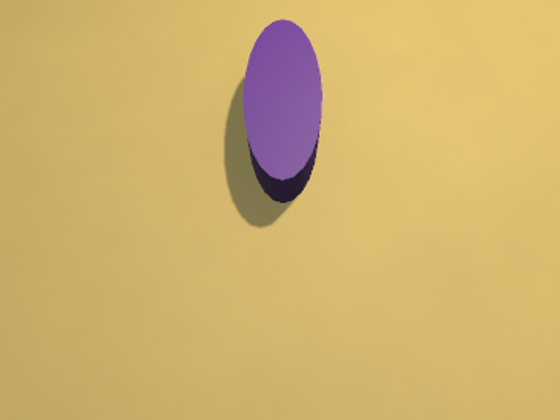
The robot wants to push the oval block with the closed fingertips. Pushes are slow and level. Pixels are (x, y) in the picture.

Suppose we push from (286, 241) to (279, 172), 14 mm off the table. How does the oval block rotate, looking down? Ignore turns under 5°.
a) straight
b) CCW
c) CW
a
